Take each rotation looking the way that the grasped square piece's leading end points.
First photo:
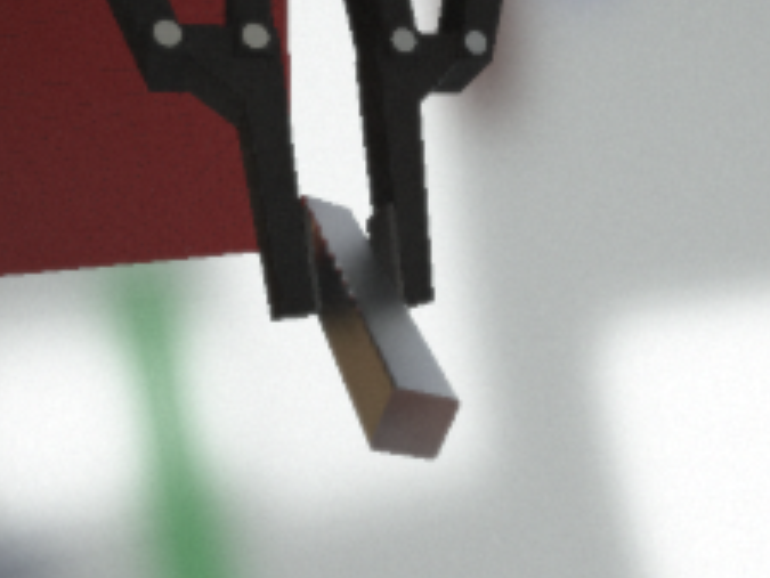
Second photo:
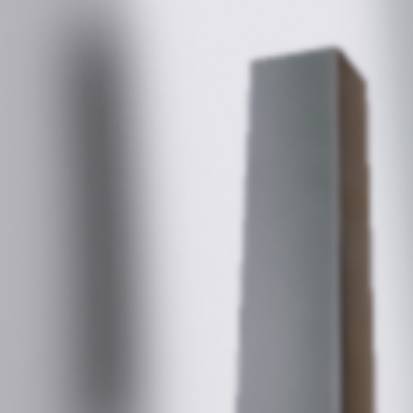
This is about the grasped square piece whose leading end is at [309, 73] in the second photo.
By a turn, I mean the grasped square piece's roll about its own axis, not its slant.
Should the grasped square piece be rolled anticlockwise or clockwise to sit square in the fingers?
clockwise
